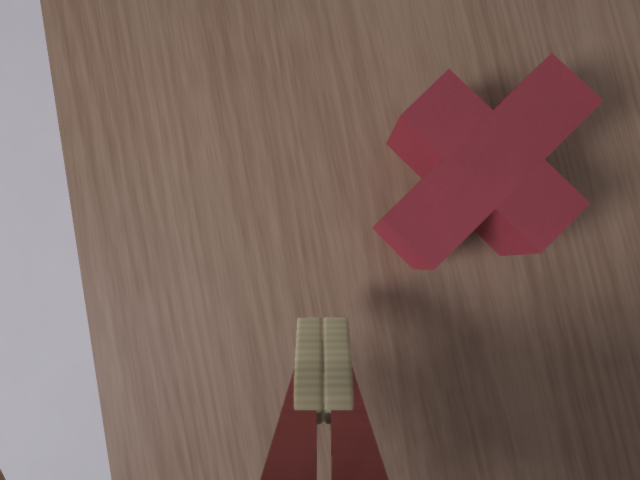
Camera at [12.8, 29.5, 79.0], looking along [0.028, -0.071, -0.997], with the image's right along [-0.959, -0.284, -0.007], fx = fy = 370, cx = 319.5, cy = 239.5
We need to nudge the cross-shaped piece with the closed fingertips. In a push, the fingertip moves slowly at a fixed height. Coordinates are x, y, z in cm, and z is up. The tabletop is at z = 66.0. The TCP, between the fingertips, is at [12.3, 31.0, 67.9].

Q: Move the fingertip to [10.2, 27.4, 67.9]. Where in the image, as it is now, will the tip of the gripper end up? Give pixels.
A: [423, 226]

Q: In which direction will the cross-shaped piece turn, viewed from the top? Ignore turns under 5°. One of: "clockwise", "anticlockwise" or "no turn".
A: no turn
